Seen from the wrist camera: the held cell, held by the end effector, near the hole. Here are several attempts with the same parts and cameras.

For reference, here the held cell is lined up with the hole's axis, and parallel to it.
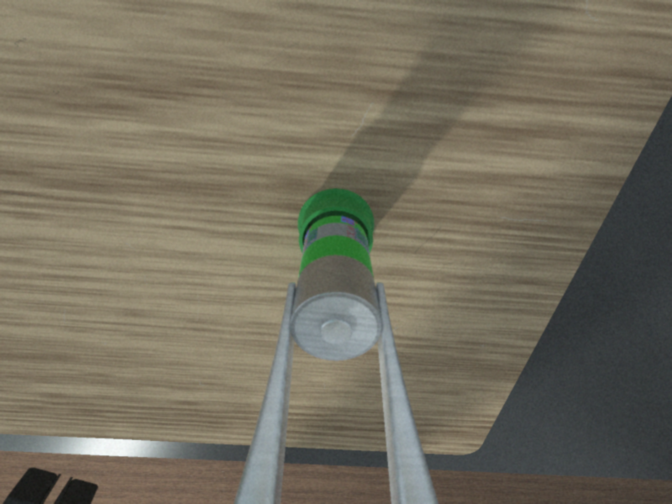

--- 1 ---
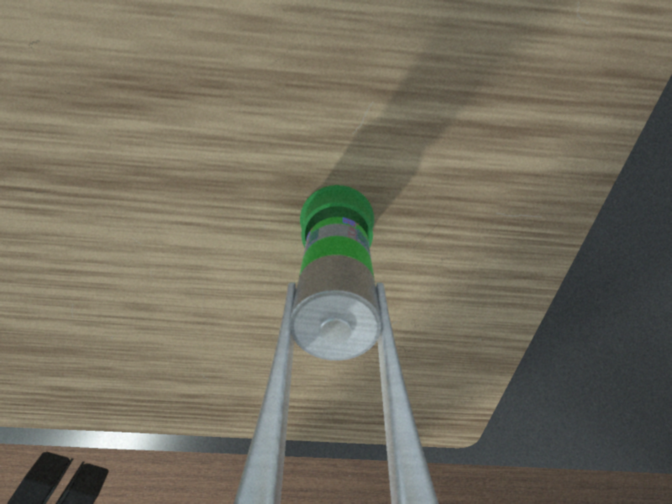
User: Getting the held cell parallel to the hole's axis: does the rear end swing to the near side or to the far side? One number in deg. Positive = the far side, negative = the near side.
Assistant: +1
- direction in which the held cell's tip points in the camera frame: [0.01, -0.49, 0.87]
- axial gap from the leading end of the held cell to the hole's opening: 7.5 mm
